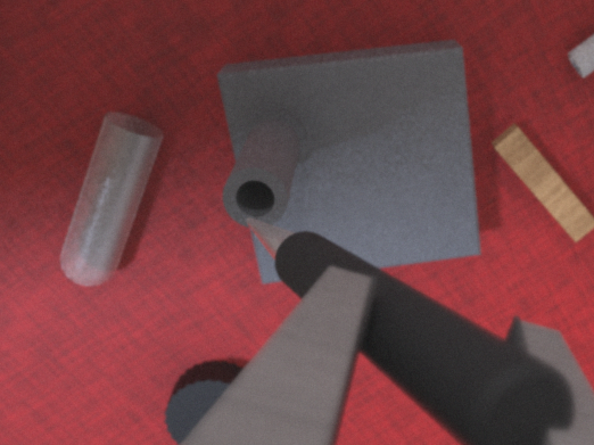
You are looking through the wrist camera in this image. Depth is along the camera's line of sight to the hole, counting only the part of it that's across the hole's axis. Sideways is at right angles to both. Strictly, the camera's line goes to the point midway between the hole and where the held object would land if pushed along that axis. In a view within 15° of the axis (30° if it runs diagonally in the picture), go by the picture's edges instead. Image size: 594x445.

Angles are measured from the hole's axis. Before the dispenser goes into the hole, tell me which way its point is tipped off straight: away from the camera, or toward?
Away

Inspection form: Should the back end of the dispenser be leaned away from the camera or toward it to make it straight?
The back end should be leaned 16° away from the camera.

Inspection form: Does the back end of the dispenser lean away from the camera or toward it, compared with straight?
The back end leans 16° toward the camera.

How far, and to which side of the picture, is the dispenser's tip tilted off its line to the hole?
12° to the left

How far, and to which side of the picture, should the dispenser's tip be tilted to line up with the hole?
12° to the right

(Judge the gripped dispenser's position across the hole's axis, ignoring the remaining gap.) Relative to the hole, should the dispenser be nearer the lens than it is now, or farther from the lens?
Nearer
